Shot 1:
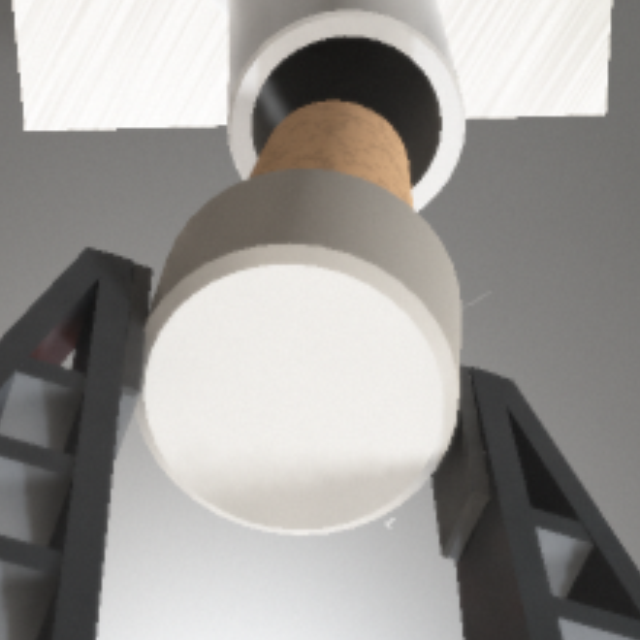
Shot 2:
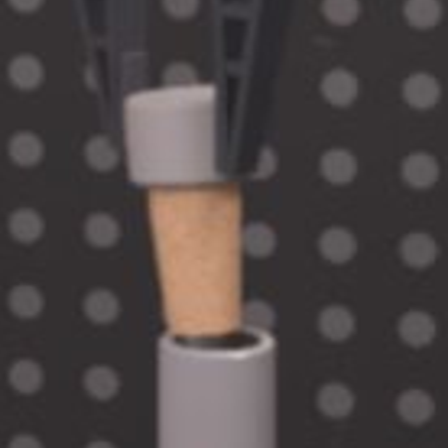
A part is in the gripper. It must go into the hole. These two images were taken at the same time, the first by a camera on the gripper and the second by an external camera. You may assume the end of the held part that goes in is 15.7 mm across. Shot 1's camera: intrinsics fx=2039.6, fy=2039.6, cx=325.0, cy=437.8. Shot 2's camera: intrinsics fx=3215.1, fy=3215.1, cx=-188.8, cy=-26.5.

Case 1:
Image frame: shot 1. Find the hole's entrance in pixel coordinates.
(346, 127)

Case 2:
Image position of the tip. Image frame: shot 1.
(335, 171)

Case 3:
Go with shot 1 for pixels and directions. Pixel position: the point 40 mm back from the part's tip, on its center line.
(295, 388)

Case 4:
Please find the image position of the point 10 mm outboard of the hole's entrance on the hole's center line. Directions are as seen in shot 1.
(352, 173)

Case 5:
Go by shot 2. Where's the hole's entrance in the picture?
(217, 339)

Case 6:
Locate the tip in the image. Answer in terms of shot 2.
(204, 328)

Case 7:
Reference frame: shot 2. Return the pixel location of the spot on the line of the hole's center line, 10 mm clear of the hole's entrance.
(217, 284)

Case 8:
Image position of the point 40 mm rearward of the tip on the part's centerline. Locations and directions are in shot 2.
(186, 104)

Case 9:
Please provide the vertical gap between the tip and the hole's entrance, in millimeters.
3 mm

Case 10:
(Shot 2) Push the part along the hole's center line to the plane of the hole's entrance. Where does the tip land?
(204, 342)

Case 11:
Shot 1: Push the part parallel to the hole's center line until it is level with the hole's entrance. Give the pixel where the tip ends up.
(333, 159)

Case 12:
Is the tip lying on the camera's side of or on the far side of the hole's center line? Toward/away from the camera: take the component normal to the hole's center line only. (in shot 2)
Camera's side

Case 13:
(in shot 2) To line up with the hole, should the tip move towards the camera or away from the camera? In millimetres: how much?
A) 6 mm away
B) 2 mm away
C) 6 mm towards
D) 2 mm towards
B

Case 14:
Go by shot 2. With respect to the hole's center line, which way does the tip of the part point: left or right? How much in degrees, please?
Right, 5°

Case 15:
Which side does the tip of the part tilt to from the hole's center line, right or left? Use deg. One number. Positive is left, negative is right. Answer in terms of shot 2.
-5

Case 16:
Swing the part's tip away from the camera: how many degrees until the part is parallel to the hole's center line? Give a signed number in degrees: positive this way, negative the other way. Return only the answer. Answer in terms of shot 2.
4

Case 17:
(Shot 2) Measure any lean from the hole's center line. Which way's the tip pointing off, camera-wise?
Toward the camera.

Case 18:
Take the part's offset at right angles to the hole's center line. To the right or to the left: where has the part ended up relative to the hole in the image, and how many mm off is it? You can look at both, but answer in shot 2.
To the left, 2 mm

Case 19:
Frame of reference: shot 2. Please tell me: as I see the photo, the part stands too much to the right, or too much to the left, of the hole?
Too much to the left

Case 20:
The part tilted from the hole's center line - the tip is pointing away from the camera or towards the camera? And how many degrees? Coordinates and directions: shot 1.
Away, 2°
